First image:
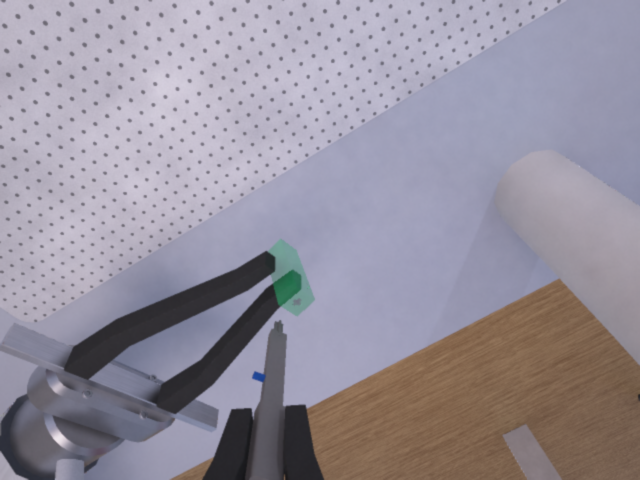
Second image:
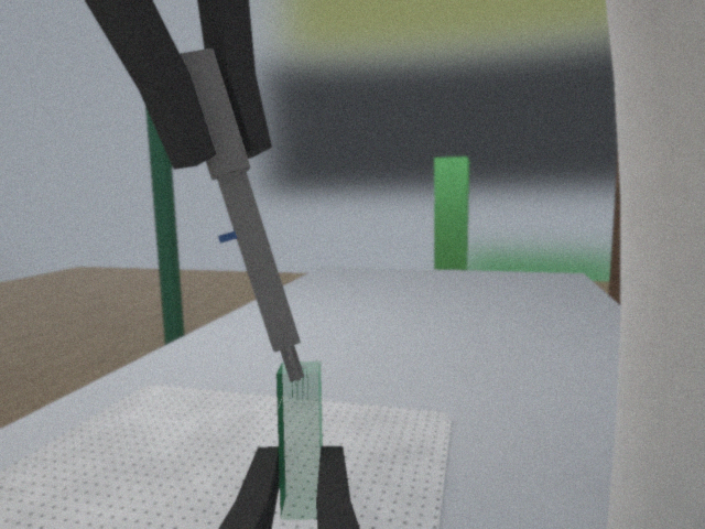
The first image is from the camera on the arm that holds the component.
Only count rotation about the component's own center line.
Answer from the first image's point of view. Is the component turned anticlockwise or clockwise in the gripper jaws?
clockwise
